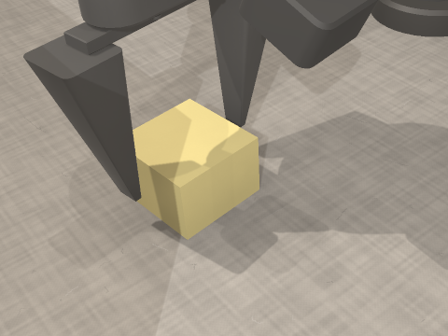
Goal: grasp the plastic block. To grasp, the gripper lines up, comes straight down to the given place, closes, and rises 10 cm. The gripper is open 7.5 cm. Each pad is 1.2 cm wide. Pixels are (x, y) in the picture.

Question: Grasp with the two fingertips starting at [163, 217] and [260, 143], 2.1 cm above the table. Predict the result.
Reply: It's held firmly, and lifts cleanly.
